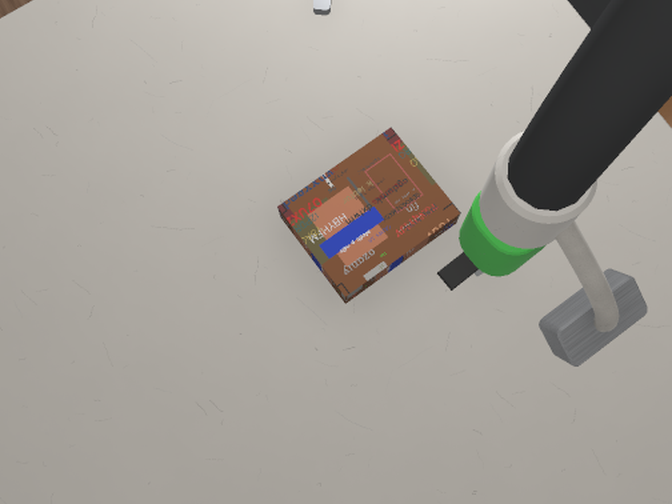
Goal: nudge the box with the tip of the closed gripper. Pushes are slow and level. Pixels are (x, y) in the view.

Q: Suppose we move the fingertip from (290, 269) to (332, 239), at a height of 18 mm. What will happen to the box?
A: It slides along with almost no turn.

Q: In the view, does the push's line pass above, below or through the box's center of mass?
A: Through it

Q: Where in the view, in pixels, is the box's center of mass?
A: (368, 215)
